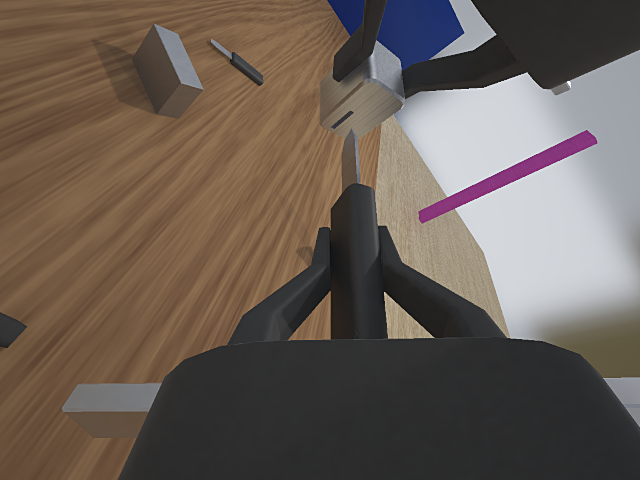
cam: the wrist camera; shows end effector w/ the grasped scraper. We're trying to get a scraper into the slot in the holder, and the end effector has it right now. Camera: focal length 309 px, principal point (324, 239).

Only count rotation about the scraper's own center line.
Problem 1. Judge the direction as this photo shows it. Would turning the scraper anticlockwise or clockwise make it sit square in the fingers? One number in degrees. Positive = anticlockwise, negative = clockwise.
+24.8
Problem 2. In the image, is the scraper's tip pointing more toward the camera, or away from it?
away
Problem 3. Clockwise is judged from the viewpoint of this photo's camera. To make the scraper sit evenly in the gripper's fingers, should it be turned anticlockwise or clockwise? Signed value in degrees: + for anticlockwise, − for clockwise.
+24.8
